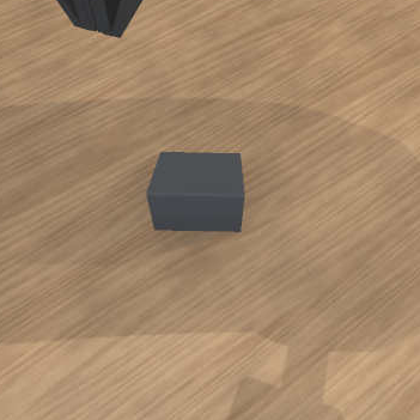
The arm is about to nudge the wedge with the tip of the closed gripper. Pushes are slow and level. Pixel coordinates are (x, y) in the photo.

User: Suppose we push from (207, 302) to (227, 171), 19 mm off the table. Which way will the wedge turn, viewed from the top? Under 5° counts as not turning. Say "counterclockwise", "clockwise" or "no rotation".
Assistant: counterclockwise
